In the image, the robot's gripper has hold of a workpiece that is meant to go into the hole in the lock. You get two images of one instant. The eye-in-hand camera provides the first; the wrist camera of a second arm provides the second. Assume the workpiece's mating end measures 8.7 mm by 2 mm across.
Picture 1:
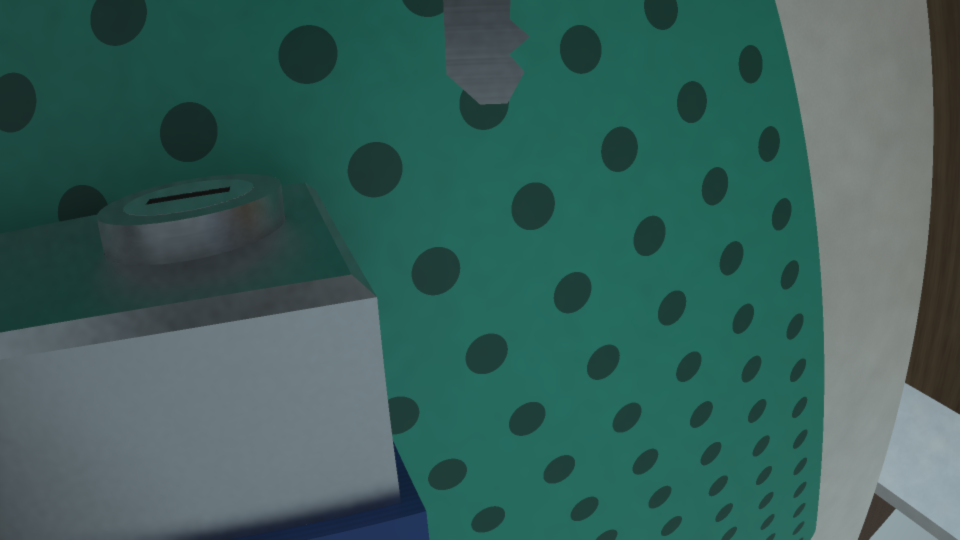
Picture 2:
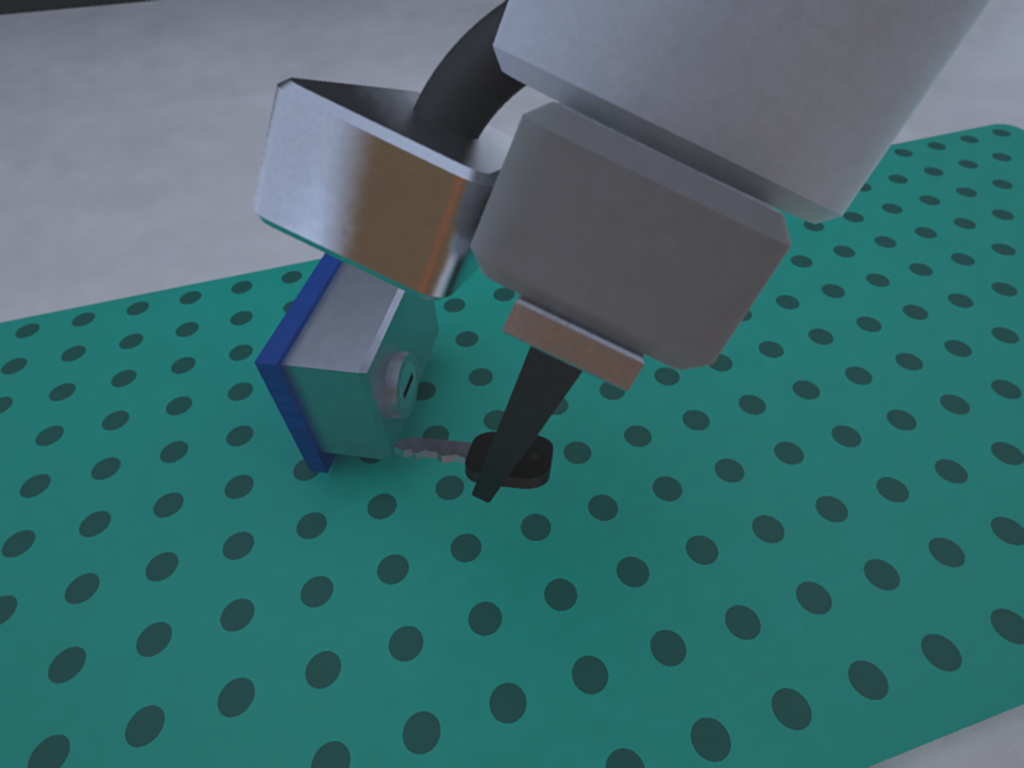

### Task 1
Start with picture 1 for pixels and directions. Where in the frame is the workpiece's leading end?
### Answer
(493, 103)
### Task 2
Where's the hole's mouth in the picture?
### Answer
(188, 195)
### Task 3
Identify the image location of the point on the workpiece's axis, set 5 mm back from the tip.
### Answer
(491, 51)
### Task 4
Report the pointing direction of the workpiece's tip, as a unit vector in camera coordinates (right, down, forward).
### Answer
[0.04, 0.93, 0.38]
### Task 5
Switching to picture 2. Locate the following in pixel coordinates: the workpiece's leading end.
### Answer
(396, 447)
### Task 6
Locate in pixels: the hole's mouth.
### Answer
(408, 385)
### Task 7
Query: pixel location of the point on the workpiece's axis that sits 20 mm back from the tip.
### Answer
(471, 454)
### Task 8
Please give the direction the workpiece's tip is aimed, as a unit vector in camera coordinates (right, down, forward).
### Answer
[-0.99, -0.08, 0.12]
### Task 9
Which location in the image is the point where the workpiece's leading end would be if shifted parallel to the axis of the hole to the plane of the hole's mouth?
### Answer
(367, 443)
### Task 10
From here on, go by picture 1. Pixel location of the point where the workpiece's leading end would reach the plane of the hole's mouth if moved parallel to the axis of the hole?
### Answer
(493, 180)
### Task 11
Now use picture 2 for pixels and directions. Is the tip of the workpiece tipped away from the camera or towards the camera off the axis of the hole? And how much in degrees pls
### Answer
1 deg towards
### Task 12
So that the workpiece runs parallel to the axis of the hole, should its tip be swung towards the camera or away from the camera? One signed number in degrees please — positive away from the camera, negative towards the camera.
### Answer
1
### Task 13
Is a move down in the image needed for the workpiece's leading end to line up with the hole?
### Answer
No
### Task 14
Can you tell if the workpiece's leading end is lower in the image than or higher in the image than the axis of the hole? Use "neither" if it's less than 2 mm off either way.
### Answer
Lower
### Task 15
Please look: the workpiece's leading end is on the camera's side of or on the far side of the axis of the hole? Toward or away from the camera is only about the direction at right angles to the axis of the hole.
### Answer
Camera's side
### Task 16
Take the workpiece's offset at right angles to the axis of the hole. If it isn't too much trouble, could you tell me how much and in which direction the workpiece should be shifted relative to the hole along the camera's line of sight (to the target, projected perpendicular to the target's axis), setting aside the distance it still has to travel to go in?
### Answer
27.1 mm away from the camera
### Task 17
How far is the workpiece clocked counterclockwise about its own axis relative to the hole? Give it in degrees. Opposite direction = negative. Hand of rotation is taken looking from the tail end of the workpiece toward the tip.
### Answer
-23
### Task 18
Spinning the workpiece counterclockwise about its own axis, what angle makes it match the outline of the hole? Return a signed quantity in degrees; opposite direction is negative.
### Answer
23
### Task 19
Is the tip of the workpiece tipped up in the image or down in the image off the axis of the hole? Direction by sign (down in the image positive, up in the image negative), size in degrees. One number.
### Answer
1
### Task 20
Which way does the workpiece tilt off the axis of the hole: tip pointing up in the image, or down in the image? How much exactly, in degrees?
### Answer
1 deg down
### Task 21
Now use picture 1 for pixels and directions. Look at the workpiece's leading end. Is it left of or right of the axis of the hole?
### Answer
Right
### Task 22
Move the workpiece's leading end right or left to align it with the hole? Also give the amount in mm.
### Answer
31.6 mm left
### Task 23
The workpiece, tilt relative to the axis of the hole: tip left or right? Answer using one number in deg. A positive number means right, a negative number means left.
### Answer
2
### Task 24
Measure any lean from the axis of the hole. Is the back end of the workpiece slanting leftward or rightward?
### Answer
It slants leftward.
